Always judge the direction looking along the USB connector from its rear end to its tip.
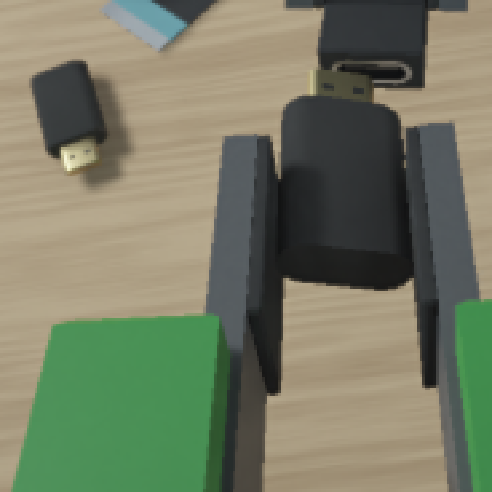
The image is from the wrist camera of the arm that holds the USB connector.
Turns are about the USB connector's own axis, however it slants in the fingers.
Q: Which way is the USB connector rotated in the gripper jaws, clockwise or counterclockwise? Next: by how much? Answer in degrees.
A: Clockwise, 15.5°
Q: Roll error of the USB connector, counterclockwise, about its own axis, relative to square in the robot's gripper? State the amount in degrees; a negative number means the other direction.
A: -15.5
